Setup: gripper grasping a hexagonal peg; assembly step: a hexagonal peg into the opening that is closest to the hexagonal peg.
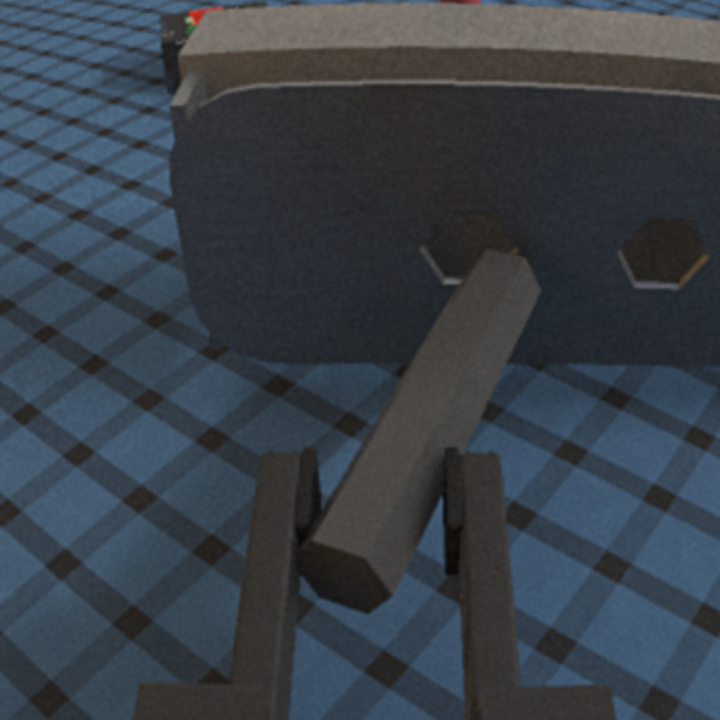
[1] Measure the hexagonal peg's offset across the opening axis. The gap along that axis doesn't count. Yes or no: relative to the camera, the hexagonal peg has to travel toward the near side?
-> Yes

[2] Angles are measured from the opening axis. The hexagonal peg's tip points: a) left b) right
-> b

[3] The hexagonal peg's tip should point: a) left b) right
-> a

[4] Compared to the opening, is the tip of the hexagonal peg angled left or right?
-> Right.

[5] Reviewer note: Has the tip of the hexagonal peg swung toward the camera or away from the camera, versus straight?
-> The tip has swung 4° away from the camera.

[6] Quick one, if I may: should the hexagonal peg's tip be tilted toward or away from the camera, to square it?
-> Toward

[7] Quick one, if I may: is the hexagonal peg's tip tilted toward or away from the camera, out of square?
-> Away

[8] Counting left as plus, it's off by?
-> -6 mm

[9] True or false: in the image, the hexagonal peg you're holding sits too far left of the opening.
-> False
